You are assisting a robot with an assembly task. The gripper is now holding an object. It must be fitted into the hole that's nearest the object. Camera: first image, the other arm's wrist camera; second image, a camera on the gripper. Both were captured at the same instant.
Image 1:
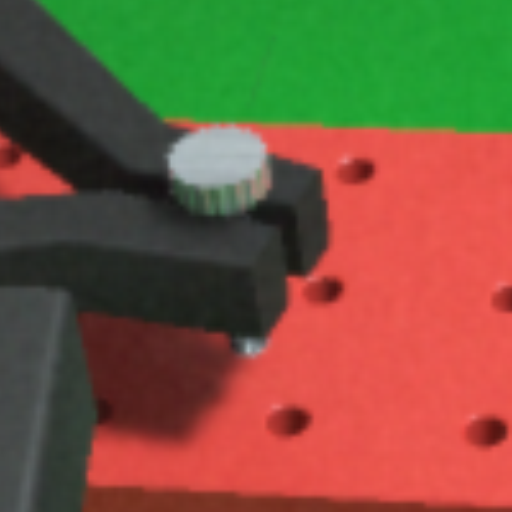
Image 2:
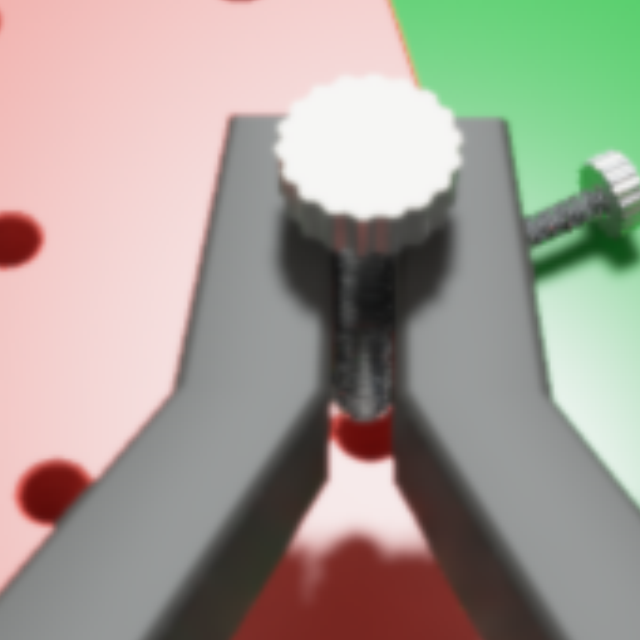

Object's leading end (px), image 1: (249, 344)
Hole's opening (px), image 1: (286, 419)
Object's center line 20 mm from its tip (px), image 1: (223, 190)
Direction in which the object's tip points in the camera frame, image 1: [0.05, 0.70, 0.71]
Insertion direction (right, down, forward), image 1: [0.04, 0.70, 0.71]
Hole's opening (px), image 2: (370, 430)
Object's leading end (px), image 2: (362, 395)
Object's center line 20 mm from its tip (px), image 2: (367, 192)
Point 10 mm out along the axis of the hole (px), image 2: (373, 342)
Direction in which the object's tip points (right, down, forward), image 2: [-0.01, 0.58, 0.81]
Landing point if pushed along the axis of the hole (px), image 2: (361, 473)
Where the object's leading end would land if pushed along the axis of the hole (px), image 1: (260, 409)
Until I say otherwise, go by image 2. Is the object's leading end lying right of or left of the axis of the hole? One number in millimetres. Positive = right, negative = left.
-1
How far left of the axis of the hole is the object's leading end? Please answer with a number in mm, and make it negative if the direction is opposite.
1
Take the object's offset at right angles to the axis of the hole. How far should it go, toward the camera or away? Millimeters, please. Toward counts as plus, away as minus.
-3 mm
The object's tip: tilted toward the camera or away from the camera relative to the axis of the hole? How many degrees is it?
0 degrees
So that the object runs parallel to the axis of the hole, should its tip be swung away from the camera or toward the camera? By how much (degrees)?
0 degrees
